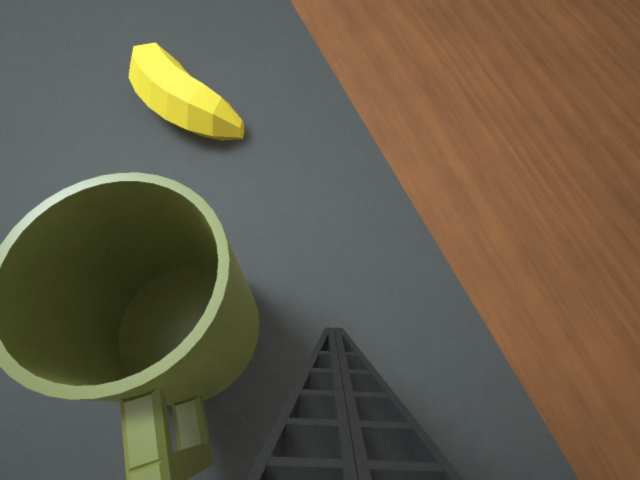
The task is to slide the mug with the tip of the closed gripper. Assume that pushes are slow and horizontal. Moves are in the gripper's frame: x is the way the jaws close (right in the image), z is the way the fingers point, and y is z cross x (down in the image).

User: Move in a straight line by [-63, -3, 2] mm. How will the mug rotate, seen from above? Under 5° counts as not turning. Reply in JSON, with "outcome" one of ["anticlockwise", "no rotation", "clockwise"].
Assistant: {"outcome": "no rotation"}

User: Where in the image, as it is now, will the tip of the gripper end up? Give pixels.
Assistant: [177, 318]

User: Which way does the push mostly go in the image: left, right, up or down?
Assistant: left

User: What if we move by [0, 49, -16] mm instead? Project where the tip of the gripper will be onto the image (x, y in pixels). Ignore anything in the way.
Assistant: [328, 476]

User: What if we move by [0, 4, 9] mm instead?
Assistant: [332, 336]
